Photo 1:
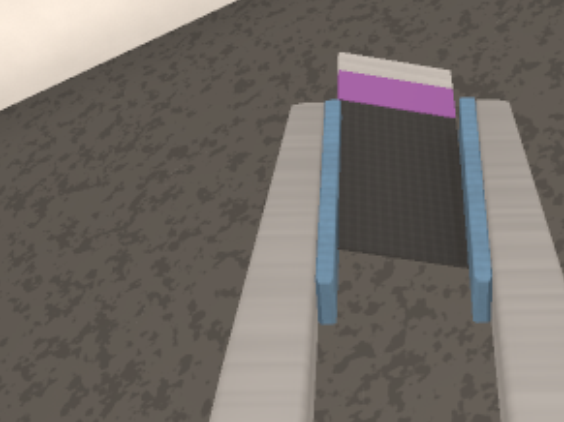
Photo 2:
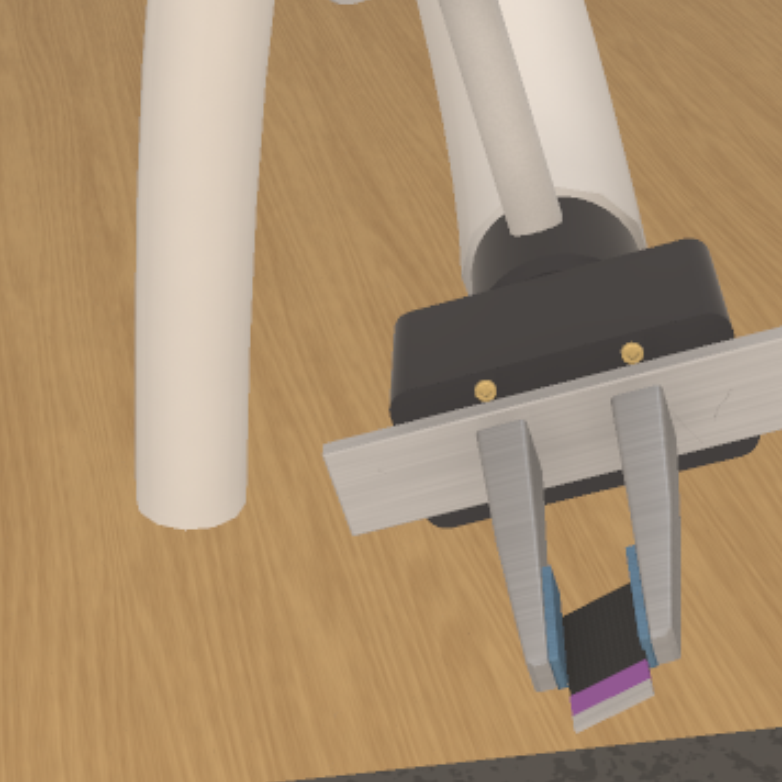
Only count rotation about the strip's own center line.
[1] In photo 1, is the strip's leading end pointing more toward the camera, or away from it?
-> away

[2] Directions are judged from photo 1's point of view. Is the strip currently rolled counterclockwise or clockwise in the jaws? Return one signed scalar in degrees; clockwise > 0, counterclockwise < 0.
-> 15
